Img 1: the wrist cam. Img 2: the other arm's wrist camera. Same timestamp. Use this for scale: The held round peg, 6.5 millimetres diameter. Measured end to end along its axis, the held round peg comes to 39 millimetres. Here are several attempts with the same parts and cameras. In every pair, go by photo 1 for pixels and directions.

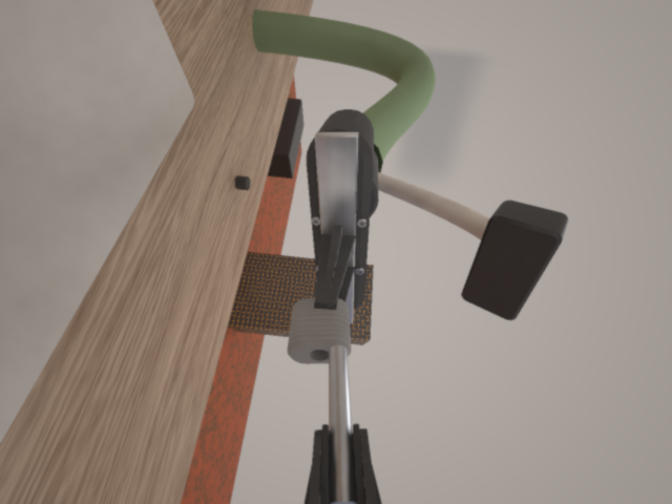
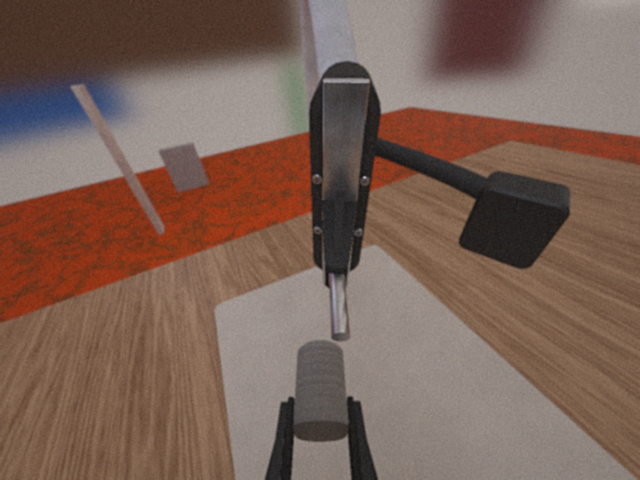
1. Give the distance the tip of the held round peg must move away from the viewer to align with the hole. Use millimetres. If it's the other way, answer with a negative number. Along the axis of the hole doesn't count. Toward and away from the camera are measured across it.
7.3

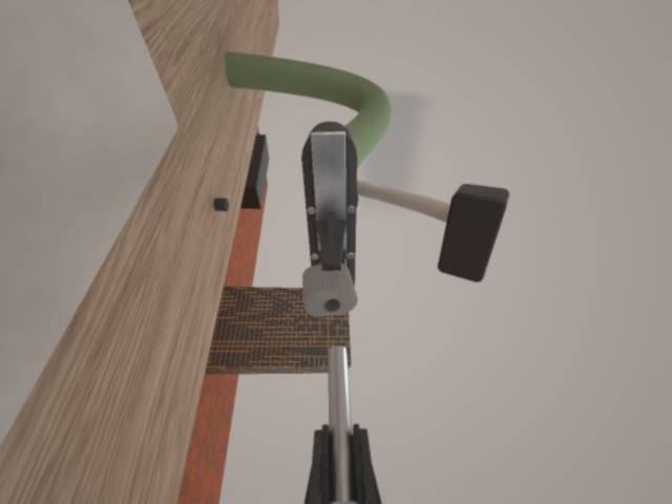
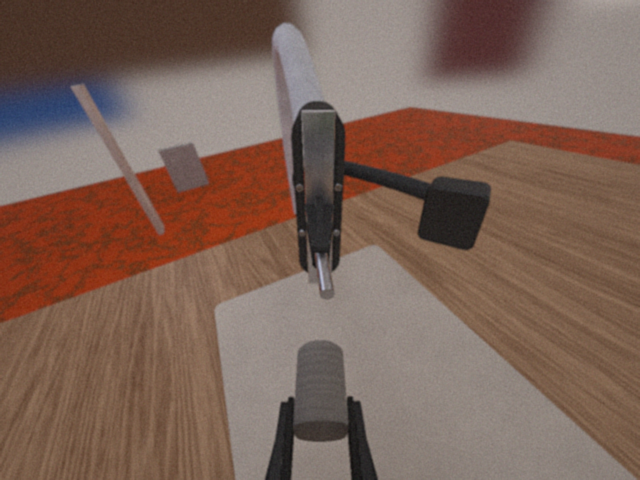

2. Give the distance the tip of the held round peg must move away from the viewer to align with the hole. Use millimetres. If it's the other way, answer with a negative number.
3.5

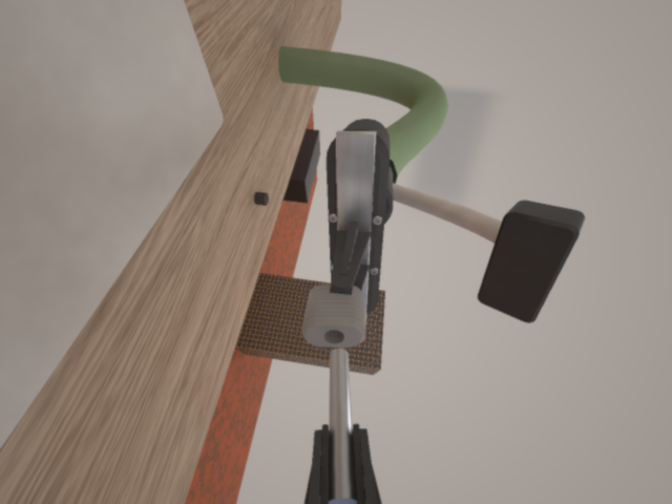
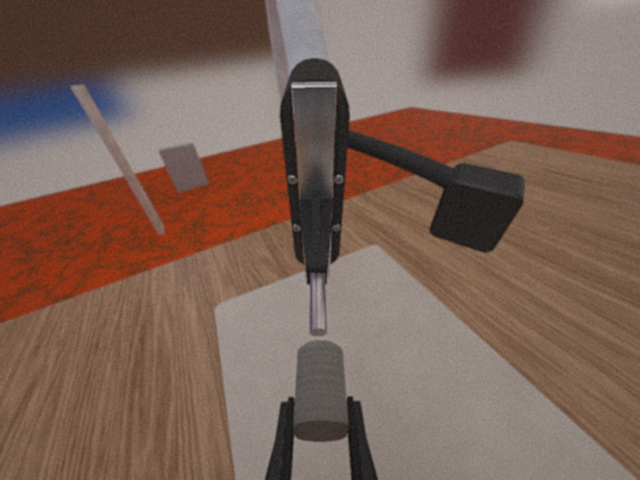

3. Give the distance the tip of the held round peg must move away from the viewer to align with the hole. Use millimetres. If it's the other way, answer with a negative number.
-0.5

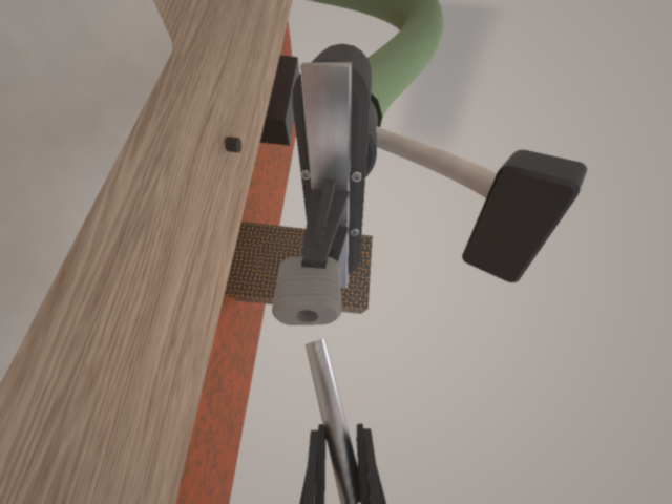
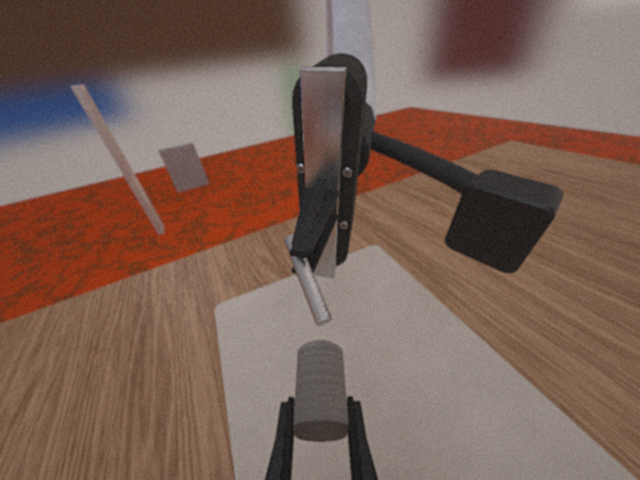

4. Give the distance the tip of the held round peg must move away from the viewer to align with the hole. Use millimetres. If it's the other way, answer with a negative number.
2.0
